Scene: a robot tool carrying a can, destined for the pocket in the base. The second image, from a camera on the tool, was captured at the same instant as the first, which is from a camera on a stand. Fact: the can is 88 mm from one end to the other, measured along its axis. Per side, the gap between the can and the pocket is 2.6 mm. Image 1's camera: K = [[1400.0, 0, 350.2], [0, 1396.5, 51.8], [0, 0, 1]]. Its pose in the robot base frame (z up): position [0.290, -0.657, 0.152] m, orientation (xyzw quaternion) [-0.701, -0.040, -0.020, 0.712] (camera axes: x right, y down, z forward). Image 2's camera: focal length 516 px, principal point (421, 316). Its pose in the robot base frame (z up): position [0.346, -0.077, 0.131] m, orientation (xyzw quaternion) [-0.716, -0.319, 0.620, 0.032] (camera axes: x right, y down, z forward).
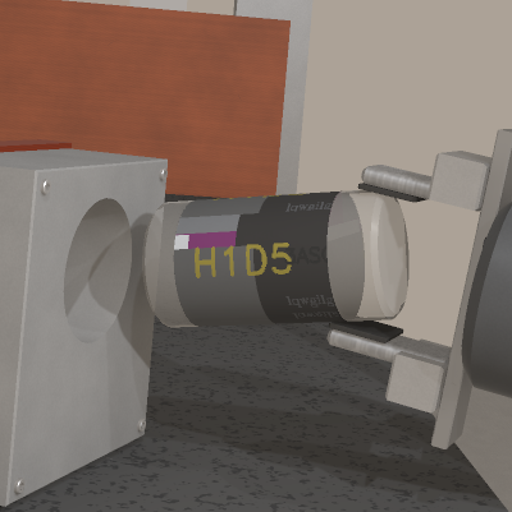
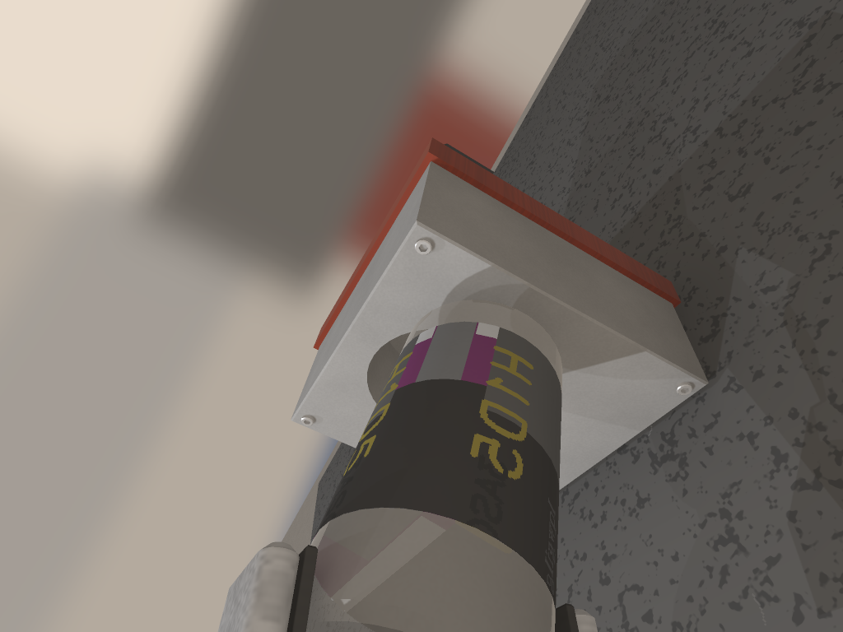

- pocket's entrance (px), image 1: (99, 270)
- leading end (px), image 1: (166, 264)
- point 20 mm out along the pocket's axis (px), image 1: (150, 277)
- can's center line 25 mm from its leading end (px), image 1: (228, 261)
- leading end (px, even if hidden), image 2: (481, 363)
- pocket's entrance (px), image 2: (439, 386)
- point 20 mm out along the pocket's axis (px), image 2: (434, 431)
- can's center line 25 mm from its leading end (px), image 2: (467, 421)
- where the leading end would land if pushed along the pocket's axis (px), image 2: (482, 335)
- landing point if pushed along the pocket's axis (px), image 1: (134, 260)
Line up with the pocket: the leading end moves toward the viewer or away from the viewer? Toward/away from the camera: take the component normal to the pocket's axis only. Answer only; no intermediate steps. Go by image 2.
away
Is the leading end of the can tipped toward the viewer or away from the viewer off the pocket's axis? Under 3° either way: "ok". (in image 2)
away
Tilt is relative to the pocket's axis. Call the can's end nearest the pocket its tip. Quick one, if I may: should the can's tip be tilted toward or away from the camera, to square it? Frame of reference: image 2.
Toward
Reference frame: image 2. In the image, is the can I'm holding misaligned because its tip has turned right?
Yes
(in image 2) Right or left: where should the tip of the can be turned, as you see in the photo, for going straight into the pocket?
left
